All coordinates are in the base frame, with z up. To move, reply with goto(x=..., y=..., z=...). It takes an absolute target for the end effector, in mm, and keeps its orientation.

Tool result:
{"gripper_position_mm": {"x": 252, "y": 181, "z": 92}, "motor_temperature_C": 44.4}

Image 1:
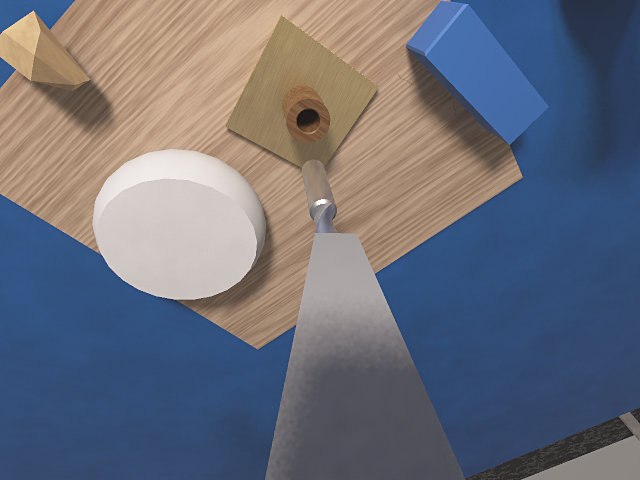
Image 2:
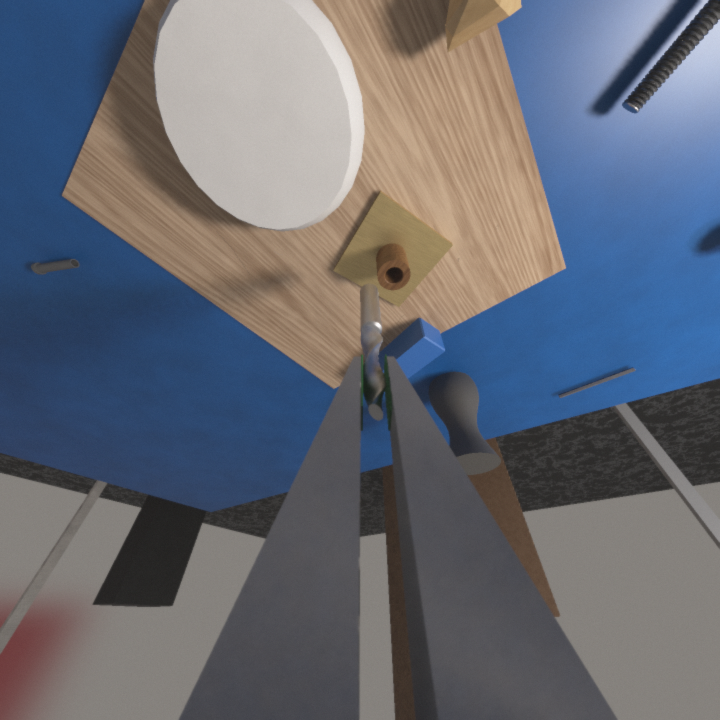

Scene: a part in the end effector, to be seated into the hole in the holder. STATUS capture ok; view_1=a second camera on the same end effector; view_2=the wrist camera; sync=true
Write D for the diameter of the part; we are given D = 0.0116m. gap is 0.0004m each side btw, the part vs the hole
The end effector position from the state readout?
{"x": 252, "y": 181, "z": 92}
